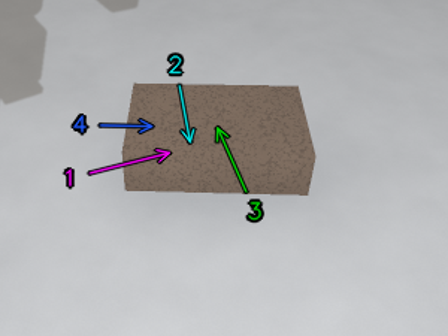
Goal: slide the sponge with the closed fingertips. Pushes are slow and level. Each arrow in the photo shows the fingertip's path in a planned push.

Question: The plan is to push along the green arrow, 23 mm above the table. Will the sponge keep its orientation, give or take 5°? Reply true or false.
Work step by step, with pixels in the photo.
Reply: The push goes from (246, 192) to (217, 128).
In the photo, it goes mostly up.
The center of mass is at (215, 135). Projected to the push's height, it's at (216, 123).
The push's line passes through the center of mass.
Pushing up, through the center of mass, slides it with almost no turn.
Answer: true
